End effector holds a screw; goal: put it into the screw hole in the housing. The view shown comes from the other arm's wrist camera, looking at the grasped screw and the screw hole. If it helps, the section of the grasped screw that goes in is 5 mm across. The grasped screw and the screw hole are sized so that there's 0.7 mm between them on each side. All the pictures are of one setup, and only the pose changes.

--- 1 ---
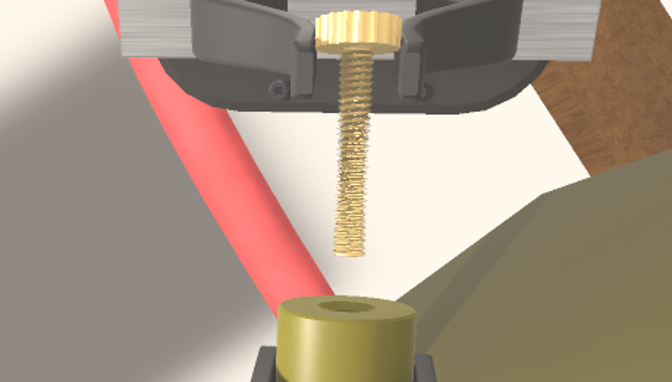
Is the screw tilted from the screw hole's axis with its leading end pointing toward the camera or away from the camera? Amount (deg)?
0°
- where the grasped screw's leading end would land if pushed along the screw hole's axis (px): [346, 306]
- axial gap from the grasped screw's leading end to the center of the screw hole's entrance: 7.6 mm

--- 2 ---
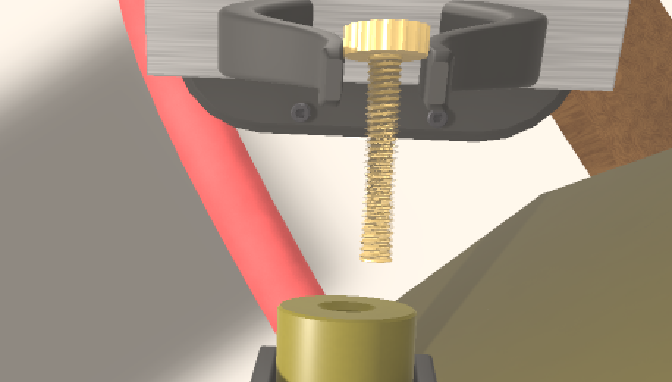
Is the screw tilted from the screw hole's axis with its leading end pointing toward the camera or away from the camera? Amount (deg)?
0°
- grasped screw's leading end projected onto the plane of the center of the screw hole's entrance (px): [373, 306]
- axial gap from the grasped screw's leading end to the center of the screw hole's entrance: 6.8 mm

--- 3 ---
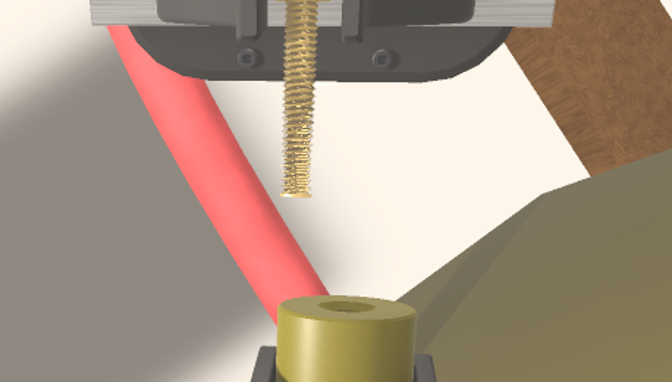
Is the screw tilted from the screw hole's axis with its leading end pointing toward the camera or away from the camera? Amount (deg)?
0°
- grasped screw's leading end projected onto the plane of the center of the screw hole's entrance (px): [292, 300]
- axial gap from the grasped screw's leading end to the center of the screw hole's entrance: 15.8 mm
